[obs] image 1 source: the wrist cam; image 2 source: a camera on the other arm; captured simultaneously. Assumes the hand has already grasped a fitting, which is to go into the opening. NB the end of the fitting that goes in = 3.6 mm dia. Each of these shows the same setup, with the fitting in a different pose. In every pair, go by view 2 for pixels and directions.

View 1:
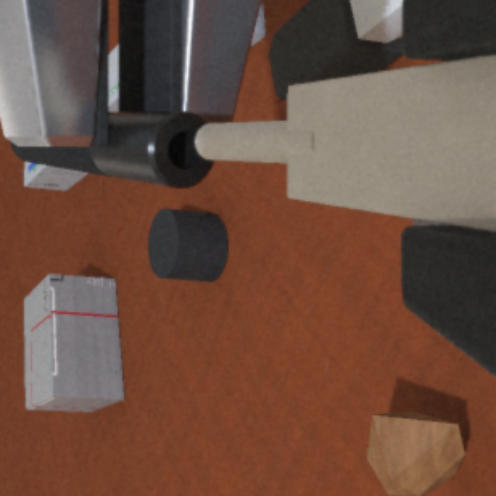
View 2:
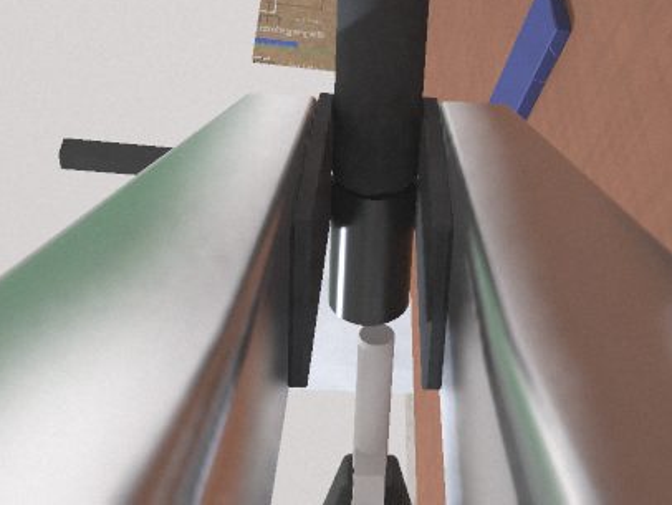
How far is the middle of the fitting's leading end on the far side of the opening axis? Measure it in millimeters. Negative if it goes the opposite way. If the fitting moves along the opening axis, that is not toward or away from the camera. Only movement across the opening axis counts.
-1.0
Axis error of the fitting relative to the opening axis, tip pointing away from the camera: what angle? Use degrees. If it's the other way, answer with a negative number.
2

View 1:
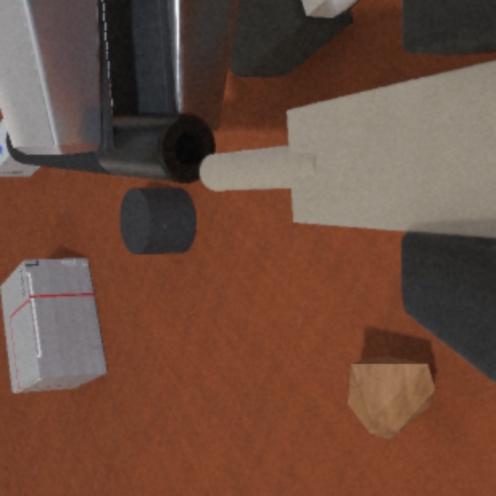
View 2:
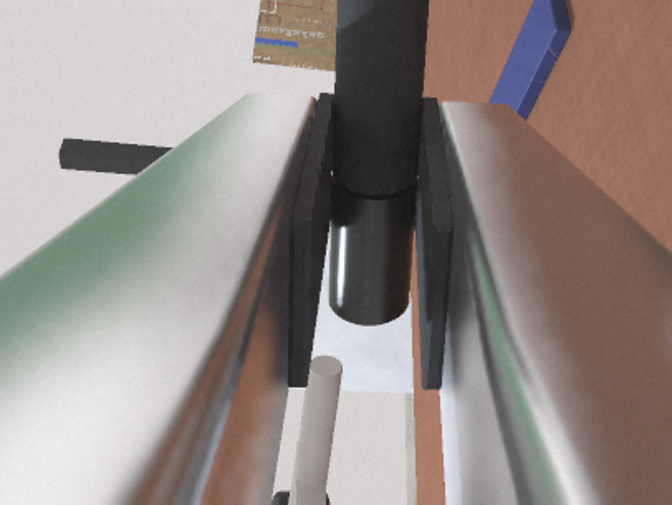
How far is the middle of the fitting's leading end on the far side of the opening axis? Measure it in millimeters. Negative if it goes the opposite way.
1.8
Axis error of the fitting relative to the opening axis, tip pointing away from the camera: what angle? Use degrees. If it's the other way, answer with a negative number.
6

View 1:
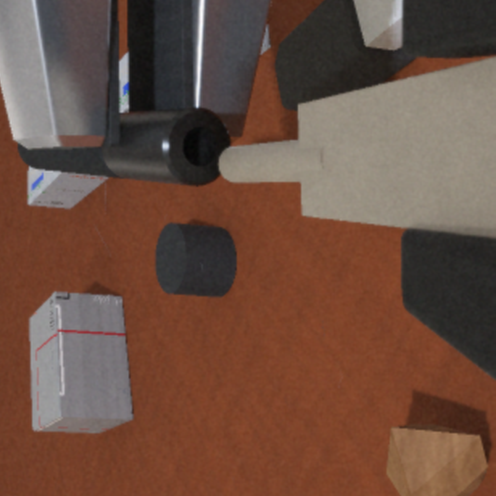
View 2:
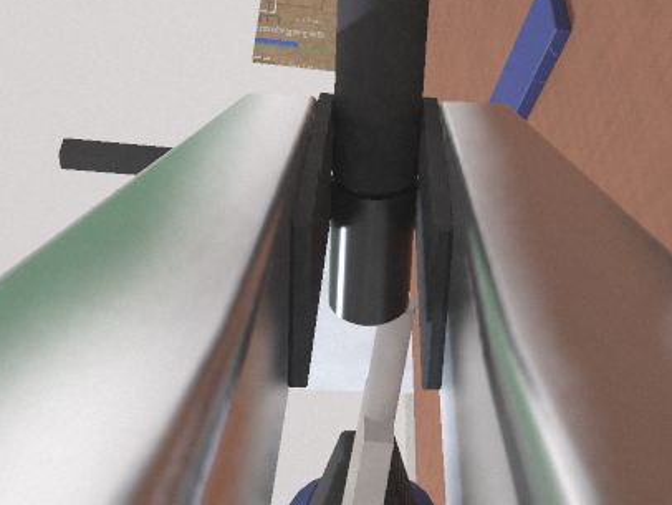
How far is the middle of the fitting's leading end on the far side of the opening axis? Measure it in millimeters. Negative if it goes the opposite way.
1.8
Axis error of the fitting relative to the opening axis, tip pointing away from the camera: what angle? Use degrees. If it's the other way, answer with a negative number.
4

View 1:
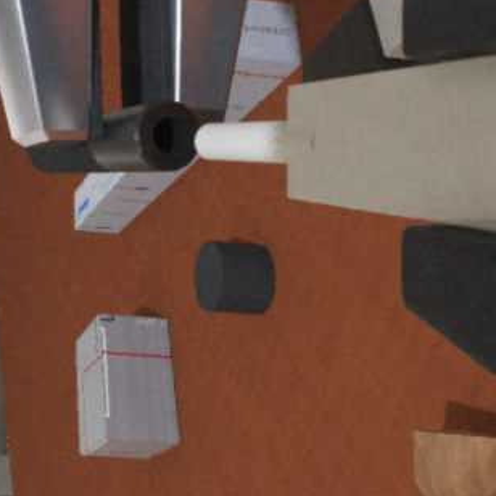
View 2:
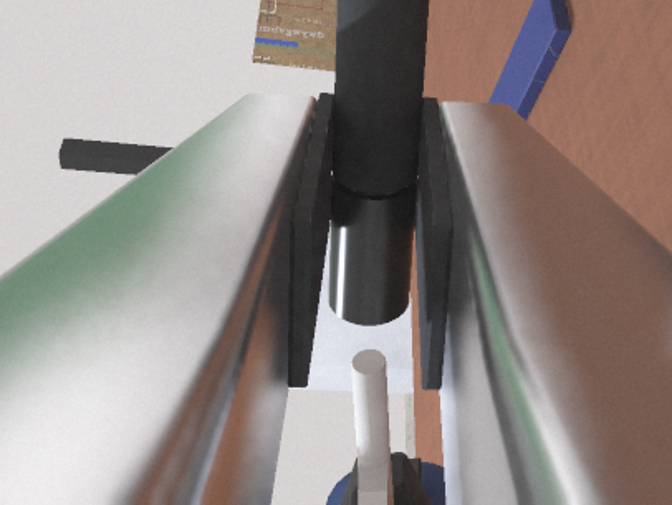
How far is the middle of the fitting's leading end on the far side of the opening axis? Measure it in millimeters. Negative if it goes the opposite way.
1.1
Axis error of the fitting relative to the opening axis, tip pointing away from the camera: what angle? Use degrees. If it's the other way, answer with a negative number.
-3

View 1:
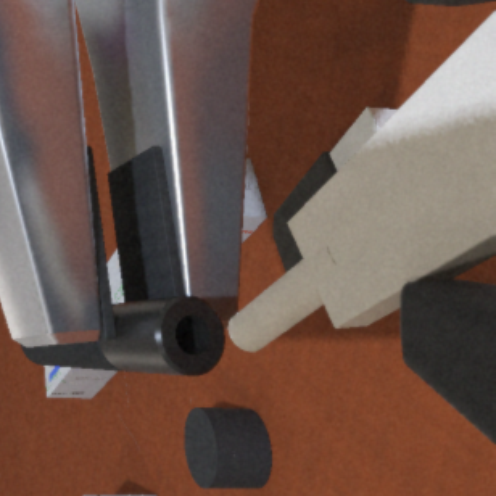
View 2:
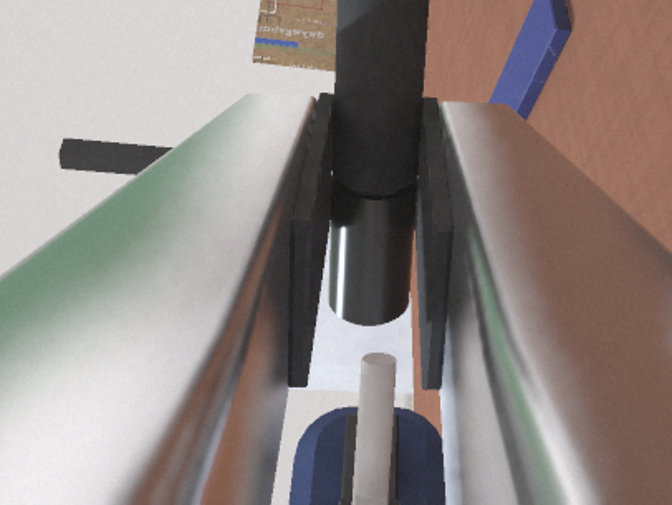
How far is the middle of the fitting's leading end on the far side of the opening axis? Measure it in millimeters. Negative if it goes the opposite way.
0.1
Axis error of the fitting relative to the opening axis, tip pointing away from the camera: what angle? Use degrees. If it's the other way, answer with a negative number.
21
